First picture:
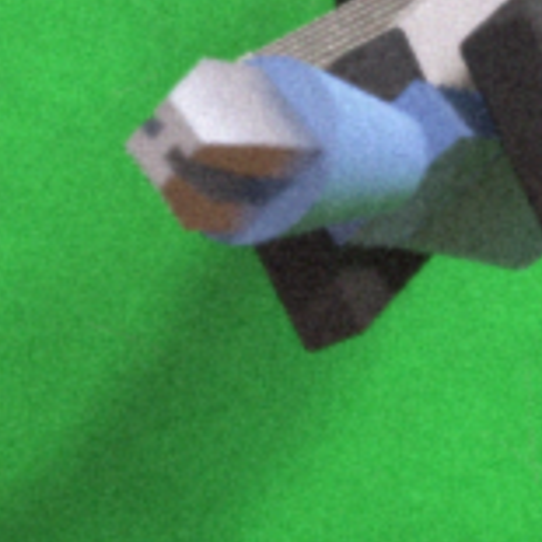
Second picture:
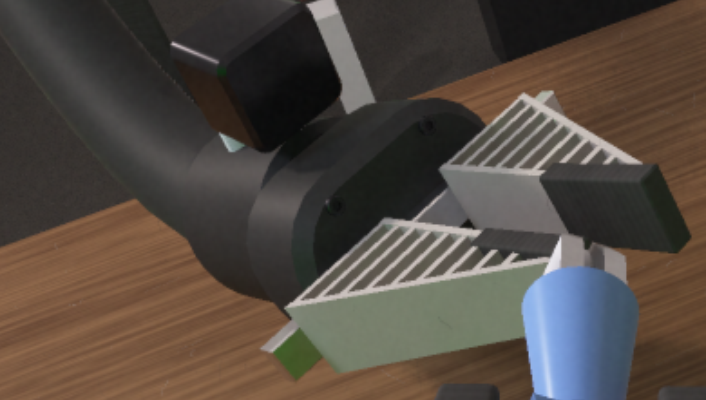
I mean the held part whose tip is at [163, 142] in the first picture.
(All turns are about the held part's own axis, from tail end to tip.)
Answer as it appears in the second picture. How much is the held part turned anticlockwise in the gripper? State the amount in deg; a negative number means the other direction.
-21
